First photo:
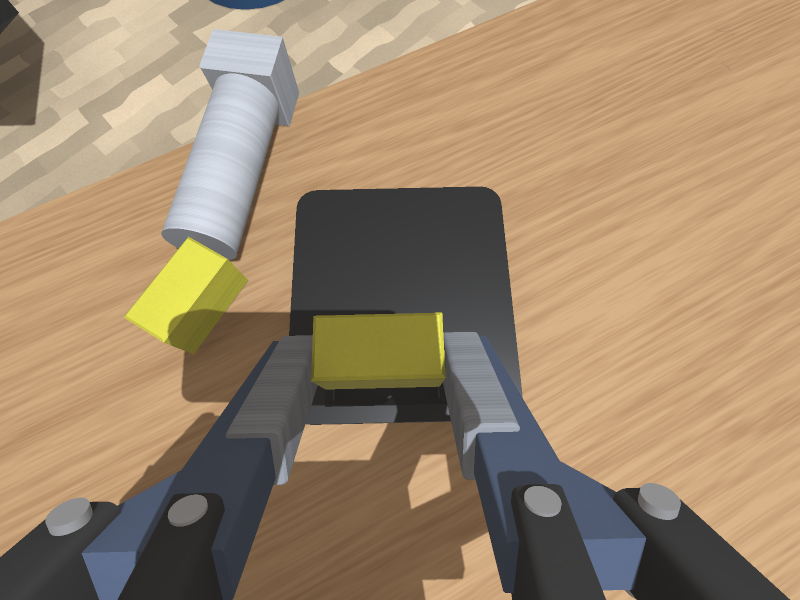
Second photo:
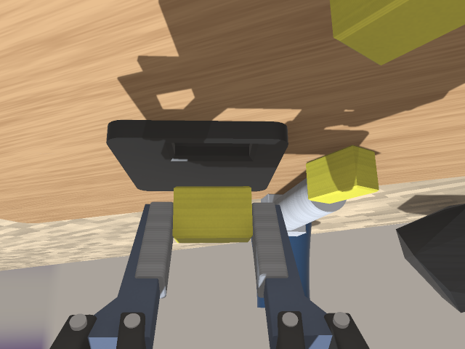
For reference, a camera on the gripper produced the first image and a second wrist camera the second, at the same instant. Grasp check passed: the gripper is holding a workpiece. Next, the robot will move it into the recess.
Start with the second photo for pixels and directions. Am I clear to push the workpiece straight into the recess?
Yes. It's lined up and straight, so slide it straight in.
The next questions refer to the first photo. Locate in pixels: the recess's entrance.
[385, 369]
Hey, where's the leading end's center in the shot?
[382, 360]
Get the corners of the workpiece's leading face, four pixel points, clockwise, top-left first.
[330, 337], [433, 334], [435, 383], [329, 386]
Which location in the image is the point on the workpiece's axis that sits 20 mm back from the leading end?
[377, 345]
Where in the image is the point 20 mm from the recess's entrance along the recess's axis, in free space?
[382, 358]
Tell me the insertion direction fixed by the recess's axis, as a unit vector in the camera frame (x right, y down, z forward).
[0.00, 0.31, 0.95]
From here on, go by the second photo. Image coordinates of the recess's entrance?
[212, 152]
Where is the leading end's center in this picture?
[212, 190]
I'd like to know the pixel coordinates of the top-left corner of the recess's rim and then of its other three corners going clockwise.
[170, 144], [253, 145], [249, 160], [174, 159]
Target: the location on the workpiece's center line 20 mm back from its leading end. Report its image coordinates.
[212, 238]
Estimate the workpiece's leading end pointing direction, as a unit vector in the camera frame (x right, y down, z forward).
[-0.02, -0.95, 0.30]
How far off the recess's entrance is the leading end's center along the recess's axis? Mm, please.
16.9 mm
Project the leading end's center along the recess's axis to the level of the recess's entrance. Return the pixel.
[212, 152]
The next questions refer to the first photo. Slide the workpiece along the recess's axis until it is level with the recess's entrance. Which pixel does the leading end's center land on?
[384, 369]
